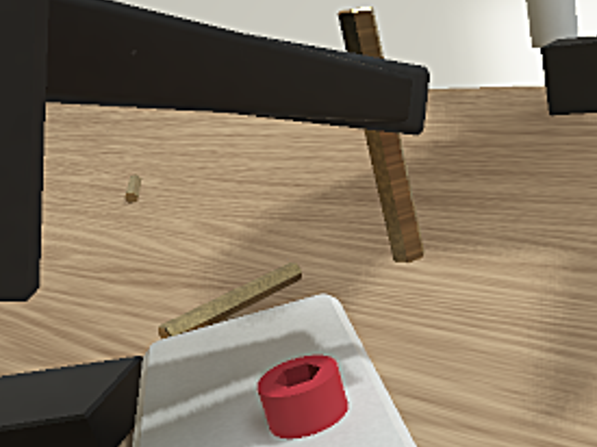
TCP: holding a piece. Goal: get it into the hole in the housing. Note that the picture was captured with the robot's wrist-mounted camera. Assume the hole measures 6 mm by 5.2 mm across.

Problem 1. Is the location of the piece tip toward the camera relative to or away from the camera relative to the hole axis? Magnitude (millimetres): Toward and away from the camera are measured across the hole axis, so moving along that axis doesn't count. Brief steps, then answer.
Tip at (409, 257), hole at (297, 374)
Gap along the axis ≈ 6.6 mm
Pushed straight in, it lands at (418, 296)
Its miss has a component of 44.4 px away from the camera
Scale that way ≈ 2.91 px/mm
Offset = 44.4 / 2.91 = 15.3 mm
=> Away, 15.3 mm
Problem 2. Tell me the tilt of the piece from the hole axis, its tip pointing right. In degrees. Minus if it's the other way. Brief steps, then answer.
Tip at (409, 257)
30 mm back along its center line: (365, 57)
If it were straight, that would be at (366, 57)
The difference has a component of 0.1 px left
At about 7.4 px/mm, that's 0.1 / 7.4 = 0.0 mm
Its tail end leans asin(0.0 / 30) = 0° that way
=> 0
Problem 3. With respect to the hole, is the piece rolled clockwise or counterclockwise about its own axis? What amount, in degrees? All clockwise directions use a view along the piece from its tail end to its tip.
Can't tell exactly from this view: probably between 8° clockwise and 20° counterclockwise. A closer look or another angle would help.
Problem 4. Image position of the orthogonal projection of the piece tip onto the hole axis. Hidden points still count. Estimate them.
(284, 330)
